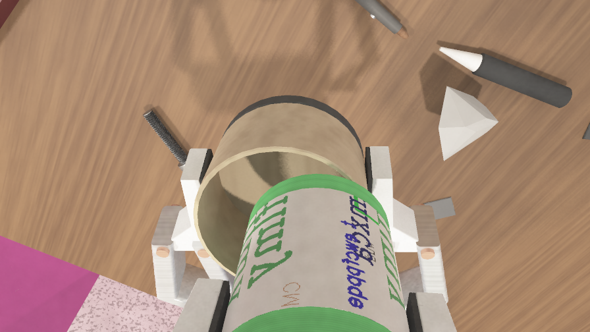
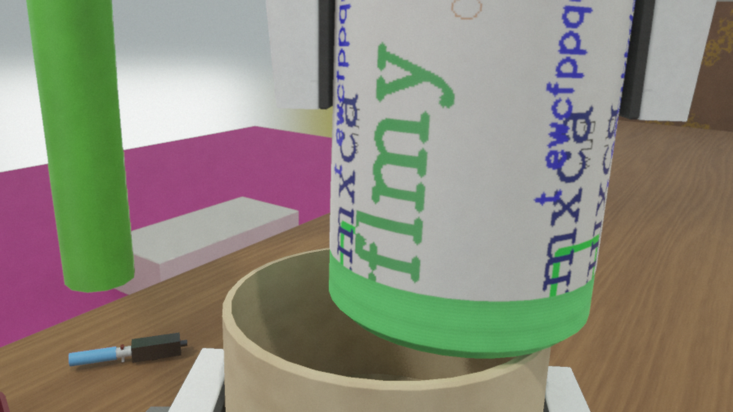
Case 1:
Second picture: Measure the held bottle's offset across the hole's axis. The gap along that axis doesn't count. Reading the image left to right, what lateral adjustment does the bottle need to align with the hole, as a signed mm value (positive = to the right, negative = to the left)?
-10 mm
